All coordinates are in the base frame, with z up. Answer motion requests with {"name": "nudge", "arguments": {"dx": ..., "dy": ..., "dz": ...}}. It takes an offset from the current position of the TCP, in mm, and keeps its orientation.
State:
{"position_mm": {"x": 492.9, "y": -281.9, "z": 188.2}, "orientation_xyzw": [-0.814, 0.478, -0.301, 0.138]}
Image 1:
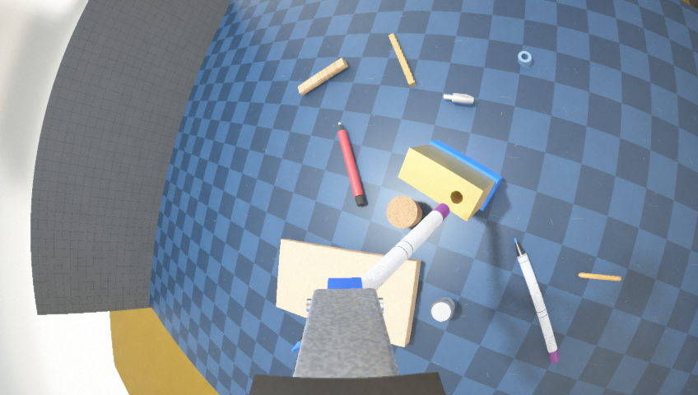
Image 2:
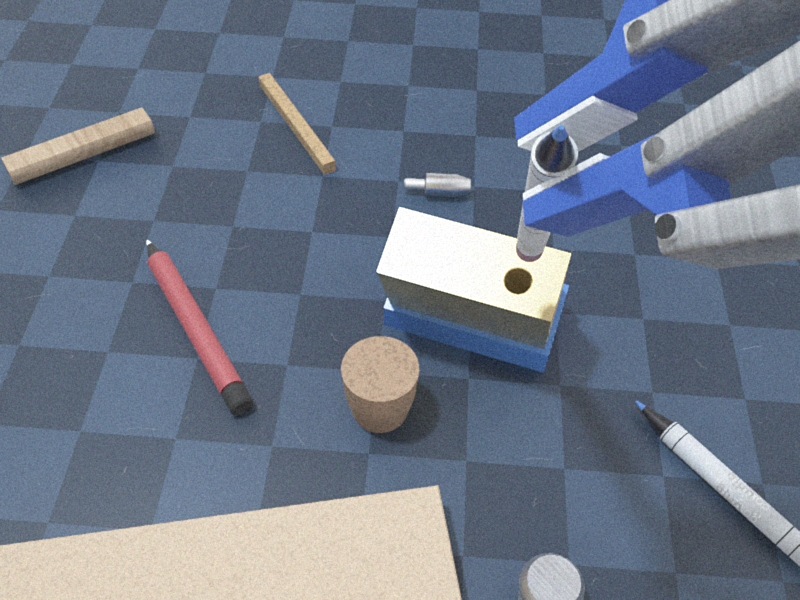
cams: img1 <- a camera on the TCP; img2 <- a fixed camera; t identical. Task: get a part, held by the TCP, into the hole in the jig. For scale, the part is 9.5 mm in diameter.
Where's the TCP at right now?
{"x": 492.9, "y": -281.9, "z": 188.2}
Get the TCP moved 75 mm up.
{"name": "nudge", "arguments": {"dx": 0.0, "dy": 0.0, "dz": 75.0}}
